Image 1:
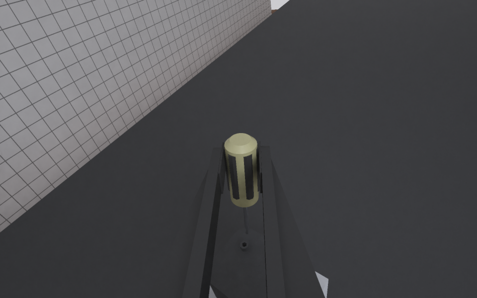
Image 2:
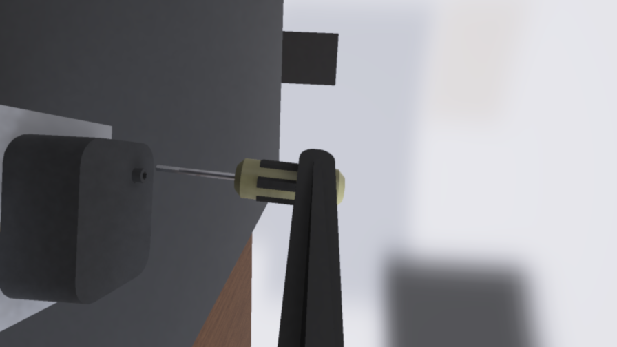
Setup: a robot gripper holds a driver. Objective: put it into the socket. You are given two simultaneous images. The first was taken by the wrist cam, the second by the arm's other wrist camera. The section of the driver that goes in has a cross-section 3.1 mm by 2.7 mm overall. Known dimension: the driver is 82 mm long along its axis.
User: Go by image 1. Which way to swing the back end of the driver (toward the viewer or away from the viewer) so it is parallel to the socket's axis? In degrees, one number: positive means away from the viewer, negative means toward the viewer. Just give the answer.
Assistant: 0
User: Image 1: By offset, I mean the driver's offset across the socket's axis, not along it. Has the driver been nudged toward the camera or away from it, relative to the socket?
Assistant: Away from it
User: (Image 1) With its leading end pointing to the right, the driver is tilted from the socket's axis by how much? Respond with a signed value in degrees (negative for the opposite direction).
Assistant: -6
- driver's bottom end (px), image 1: [247, 232]
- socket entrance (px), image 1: [244, 244]
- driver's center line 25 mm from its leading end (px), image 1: [245, 209]
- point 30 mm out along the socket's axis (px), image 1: [237, 218]
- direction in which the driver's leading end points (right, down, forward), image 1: [0.07, 0.79, 0.61]
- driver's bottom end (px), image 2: [156, 167]
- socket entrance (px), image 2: [144, 175]
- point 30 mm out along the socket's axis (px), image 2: [216, 179]
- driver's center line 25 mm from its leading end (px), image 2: [214, 174]
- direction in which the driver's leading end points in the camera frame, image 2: [-0.99, -0.12, -0.04]
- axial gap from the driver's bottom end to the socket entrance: 0.9 mm
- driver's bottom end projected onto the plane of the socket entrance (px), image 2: [154, 167]
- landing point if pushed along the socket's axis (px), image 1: [247, 233]
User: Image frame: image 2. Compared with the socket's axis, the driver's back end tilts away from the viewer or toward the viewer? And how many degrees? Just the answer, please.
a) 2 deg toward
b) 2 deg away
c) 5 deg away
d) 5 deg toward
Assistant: c
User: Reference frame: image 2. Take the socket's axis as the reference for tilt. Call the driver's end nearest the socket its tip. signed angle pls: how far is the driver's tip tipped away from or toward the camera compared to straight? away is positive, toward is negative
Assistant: -5°
